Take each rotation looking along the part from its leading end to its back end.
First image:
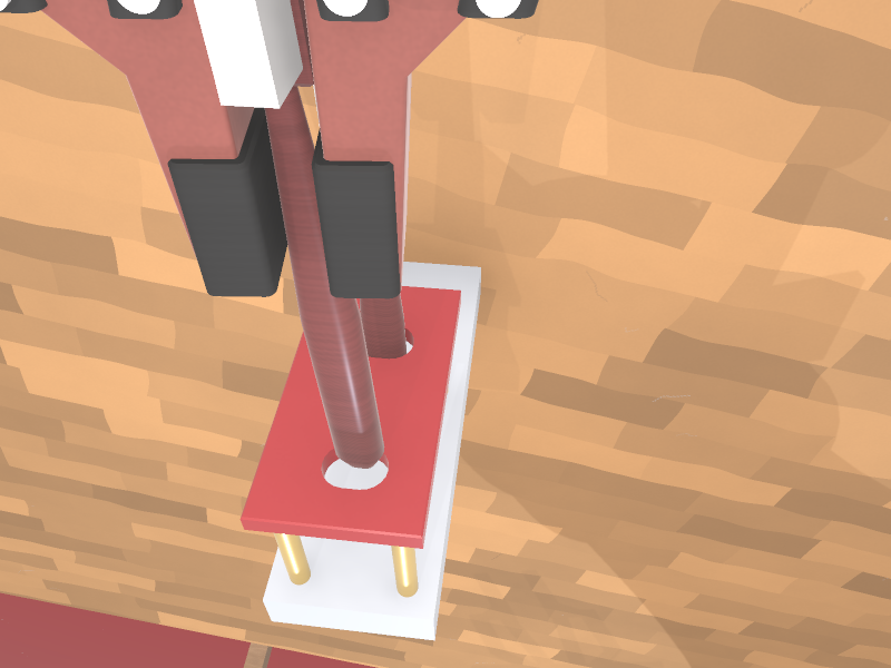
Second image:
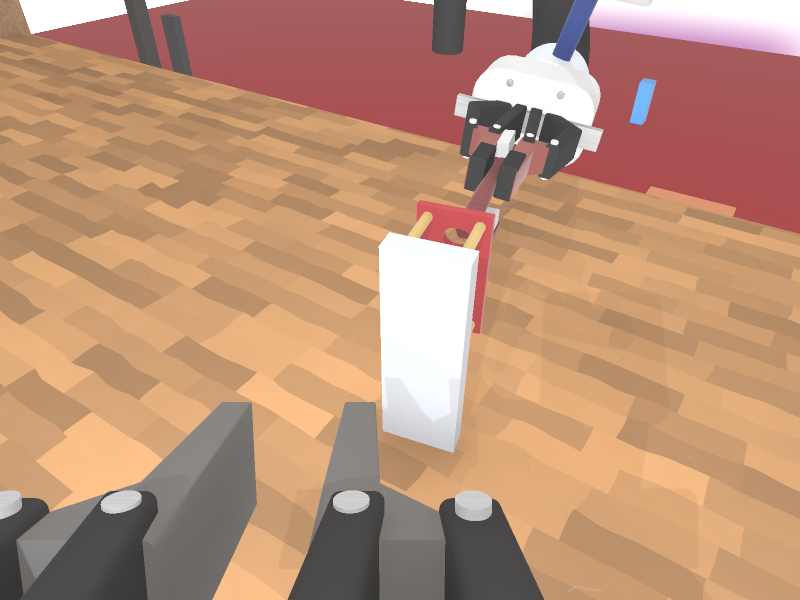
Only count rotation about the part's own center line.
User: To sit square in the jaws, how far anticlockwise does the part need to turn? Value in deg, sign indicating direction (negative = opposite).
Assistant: -9.2
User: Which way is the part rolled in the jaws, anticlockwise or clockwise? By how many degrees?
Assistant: anticlockwise, 9.2 degrees
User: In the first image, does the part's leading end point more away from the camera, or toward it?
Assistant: away
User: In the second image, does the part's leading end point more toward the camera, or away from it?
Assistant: toward
